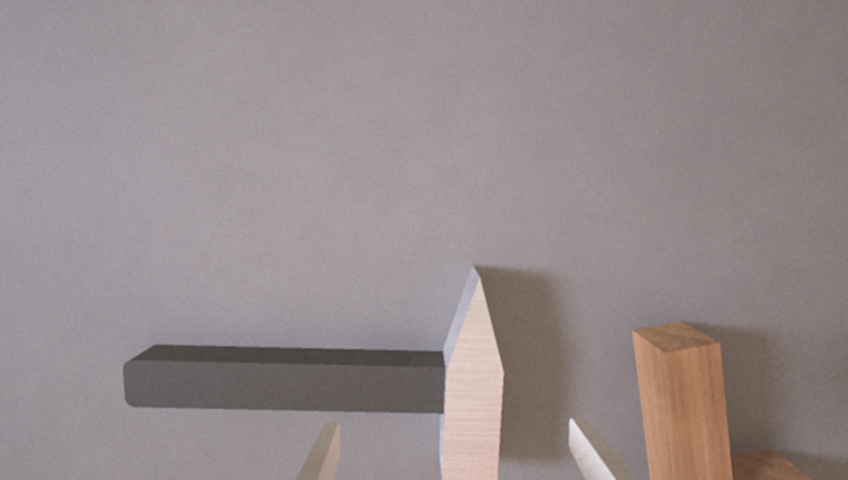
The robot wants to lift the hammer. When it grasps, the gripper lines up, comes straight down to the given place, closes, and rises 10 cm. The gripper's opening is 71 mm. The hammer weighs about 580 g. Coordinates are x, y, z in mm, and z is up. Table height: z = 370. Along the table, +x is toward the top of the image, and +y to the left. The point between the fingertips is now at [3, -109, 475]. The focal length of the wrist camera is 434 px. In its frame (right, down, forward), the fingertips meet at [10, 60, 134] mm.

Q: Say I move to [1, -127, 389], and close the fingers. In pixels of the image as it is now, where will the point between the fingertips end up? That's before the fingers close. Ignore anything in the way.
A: [475, 337]

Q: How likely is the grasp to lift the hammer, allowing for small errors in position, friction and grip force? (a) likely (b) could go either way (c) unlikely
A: b

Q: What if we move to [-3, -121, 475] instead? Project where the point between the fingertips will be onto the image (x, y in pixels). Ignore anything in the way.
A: [492, 449]

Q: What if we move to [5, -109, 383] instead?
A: [440, 326]

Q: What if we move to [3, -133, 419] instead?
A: [499, 358]

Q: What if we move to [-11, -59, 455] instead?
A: [310, 438]
